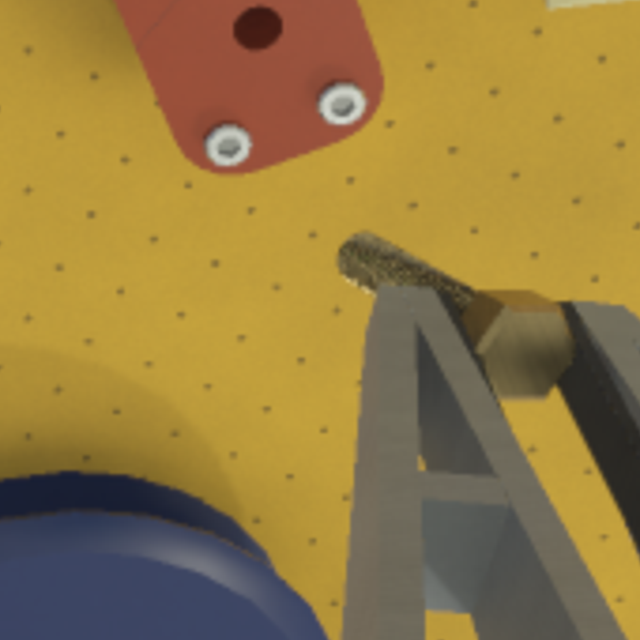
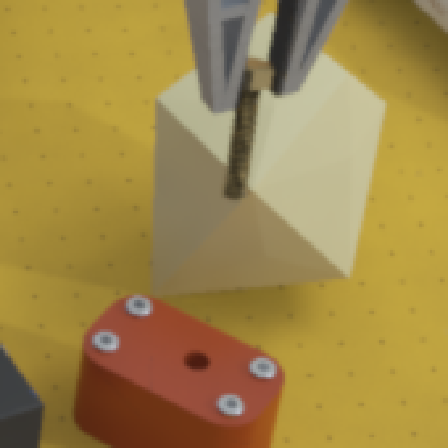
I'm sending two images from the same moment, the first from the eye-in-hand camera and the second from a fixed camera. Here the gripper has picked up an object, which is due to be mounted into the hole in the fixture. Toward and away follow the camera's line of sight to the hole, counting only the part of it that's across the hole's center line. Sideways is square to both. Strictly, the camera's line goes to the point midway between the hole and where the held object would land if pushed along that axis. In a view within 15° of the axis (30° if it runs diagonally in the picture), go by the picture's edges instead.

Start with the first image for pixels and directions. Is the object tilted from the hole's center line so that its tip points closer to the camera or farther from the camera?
farther
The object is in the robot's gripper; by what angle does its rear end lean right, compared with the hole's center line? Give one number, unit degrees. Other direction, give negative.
19
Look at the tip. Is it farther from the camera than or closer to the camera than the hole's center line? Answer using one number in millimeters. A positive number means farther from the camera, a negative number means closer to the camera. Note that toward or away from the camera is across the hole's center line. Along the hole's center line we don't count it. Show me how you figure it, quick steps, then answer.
The first image: tip at [360, 257], hole at [257, 28]
The second image: tip at [234, 196], hole at [196, 361]
Let g be the gap along the axis, d the offset away from the first image's camera, and s the offset to the right in the first image
s ≈ 1.4 mm
In the first image it looks 22.9 mm out along the axis: 0.49 g + 0.87 d - 0.01 s = 22.9
In the second image it looks 33.3 mm out along the axis: 0.72 g - 0.27 d + 0.64 s = 33.3
Solving: g = 45.3 mm, d = 0.8 mm
Answer: 0.8
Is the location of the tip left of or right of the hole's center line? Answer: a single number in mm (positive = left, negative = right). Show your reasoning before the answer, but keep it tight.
Tip at [360, 257], hole at [257, 28]
Gap along the axis ≈ 45.3 mm
Pushed straight in, it lands at [272, 31]
Its miss has a component of 12.5 px right
Scale that way ≈ 9.19 px/mm
Offset = 12.5 / 9.19 = 1.4 mm
Answer: -1.4
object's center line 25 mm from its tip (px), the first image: [509, 343]
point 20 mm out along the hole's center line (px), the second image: [209, 291]
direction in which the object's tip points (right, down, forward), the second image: [-0.10, 0.94, 0.32]
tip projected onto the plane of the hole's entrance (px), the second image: [204, 359]
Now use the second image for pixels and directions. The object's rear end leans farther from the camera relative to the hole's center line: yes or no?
yes
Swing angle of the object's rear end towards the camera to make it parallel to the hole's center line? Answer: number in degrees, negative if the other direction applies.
22
